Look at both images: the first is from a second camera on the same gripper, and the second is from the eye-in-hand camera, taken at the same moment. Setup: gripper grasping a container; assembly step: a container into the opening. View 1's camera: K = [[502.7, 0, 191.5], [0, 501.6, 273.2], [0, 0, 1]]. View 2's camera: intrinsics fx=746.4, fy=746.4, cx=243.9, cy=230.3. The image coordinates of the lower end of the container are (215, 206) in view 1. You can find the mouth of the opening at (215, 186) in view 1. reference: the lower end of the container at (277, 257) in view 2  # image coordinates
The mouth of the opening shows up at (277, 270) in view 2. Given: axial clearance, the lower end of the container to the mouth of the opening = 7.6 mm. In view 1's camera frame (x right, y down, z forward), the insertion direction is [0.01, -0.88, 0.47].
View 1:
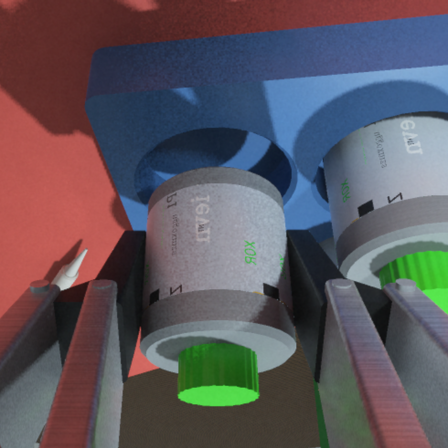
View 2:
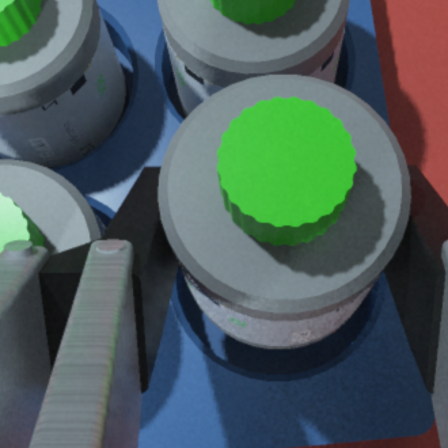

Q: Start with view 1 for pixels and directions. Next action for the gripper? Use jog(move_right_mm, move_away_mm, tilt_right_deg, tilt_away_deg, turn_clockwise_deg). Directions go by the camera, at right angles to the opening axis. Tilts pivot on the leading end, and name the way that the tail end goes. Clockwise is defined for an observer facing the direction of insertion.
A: jog(0.1, -1.5, 0, 0, 0)
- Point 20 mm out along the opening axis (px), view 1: (216, 233)
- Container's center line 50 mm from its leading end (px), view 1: (217, 341)
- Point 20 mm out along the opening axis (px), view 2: (278, 251)
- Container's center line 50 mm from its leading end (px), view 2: (283, 193)
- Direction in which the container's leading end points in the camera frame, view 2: [0.02, 0.28, 0.96]
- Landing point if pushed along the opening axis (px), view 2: (277, 264)
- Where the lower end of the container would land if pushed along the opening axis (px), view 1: (214, 188)
